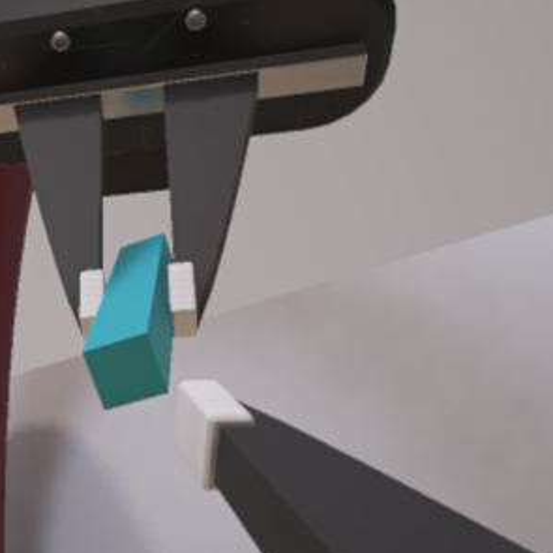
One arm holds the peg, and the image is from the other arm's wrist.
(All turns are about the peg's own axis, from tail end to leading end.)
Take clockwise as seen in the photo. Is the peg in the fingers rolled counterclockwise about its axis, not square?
yes
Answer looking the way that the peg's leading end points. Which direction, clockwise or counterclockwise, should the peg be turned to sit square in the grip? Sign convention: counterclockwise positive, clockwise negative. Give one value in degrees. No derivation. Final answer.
15
